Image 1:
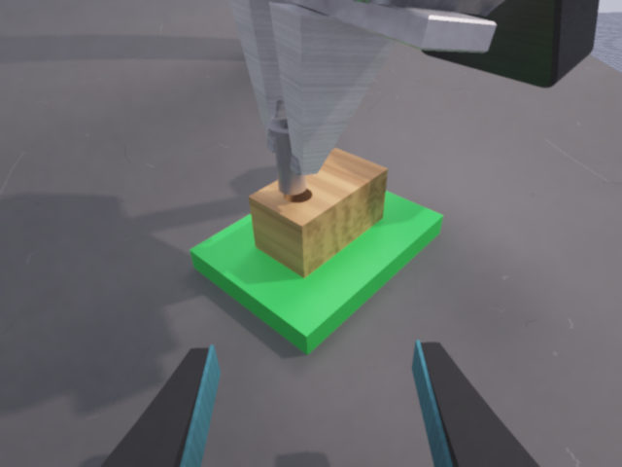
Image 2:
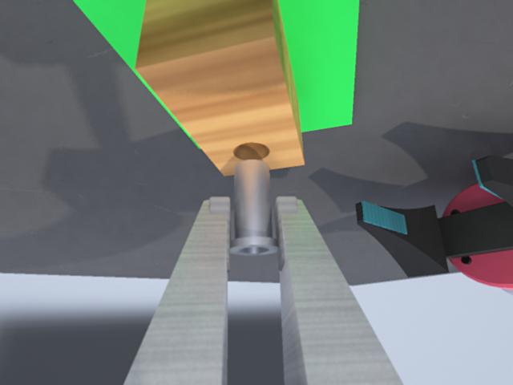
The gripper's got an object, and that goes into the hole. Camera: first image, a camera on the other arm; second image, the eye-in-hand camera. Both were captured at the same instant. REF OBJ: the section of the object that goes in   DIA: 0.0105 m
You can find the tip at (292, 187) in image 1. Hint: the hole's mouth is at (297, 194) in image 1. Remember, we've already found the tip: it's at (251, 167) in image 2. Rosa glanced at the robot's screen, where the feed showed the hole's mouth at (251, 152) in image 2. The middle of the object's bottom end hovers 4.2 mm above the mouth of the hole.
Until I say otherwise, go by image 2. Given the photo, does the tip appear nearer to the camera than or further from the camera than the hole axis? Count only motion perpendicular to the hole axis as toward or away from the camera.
Further
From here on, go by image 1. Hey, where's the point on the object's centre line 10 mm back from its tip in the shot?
(291, 163)
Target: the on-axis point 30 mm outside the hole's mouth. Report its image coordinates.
(294, 120)
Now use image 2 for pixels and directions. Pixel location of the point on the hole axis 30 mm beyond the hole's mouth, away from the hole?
(254, 251)
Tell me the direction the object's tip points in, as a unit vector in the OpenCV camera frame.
[-0.03, -0.92, 0.38]
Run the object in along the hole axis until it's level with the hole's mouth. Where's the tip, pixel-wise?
(251, 155)
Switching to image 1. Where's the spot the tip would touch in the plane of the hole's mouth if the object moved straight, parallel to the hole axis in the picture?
(292, 196)
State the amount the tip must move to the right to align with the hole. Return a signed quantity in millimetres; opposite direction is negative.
1.9
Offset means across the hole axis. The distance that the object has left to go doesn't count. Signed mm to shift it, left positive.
-1.9 mm
